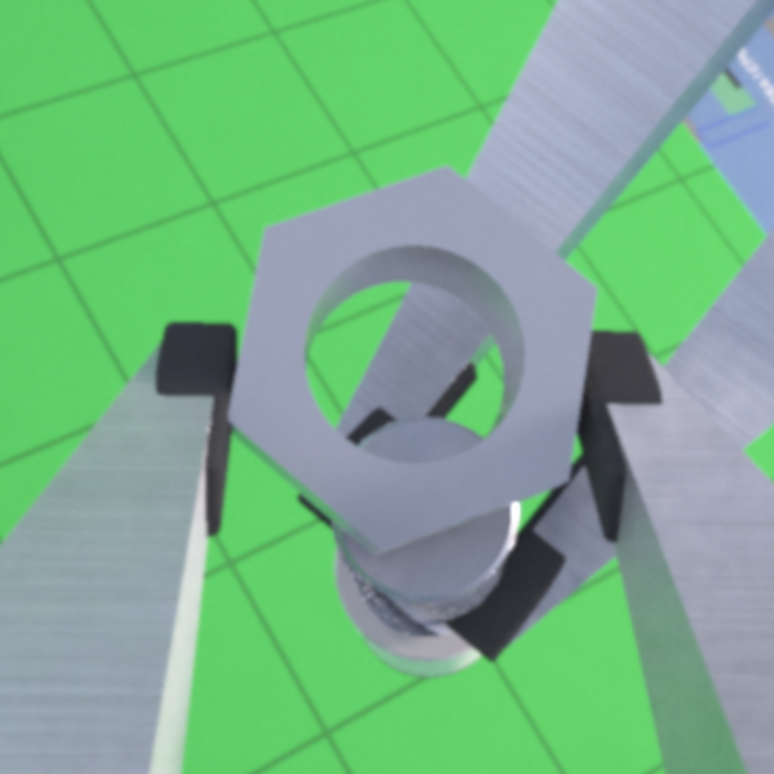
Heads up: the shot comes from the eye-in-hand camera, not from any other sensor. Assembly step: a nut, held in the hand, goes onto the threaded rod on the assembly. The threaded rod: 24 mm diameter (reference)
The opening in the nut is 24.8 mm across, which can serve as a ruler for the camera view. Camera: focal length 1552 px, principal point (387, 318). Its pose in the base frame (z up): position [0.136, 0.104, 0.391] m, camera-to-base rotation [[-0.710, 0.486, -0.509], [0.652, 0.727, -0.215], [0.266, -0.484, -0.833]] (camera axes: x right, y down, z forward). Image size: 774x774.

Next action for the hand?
Swing the nut's tail end 4° to the left and 5° toward the top of the picture, pivoting on its leading end. Move the nut 2 mm to the right and 16 mm toward the bottom of the picture. Then slide it straight on.
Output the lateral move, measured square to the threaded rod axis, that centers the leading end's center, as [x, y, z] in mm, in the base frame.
[7.7, 13.5, -3.2]
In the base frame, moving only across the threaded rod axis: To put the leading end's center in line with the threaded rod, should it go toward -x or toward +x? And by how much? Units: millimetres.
8 mm +x
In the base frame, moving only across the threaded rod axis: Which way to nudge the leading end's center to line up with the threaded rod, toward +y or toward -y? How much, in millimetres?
14 mm +y
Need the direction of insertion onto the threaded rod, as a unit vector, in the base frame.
[-0.38, 0.00, -0.92]
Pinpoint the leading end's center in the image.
(404, 378)
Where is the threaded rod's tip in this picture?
(425, 507)
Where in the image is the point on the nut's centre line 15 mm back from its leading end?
(412, 360)
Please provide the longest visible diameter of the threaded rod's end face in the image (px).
175
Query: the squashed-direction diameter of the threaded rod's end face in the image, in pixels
173
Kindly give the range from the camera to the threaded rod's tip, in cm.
19.4 cm
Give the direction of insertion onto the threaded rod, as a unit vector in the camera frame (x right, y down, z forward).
[0.03, 0.26, 0.97]
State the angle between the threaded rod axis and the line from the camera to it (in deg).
8
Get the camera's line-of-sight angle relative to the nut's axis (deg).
9
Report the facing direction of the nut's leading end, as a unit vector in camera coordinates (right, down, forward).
[-0.05, 0.18, 0.98]
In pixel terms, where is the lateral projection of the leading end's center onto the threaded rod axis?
(425, 504)
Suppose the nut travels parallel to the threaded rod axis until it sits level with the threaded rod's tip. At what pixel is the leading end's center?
(405, 383)
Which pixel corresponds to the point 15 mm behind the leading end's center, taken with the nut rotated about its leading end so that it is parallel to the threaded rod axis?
(402, 350)
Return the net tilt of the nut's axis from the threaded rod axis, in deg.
6
